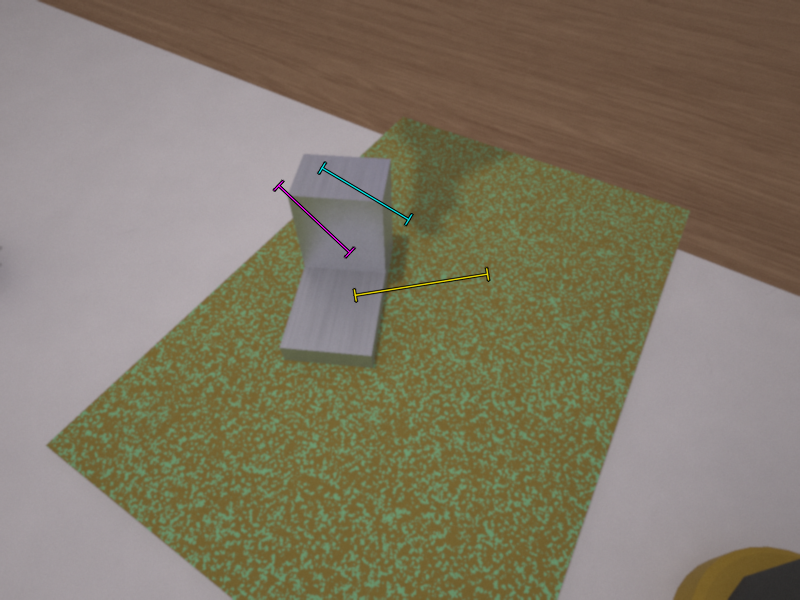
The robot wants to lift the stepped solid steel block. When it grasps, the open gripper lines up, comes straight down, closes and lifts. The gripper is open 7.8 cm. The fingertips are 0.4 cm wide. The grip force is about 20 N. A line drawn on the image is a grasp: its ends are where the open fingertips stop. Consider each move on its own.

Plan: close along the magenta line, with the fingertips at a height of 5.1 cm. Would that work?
No.

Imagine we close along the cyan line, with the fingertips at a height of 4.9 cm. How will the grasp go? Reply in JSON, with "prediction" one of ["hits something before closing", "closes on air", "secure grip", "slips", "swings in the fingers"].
{"prediction": "slips"}

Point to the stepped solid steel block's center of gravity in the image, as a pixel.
(344, 243)
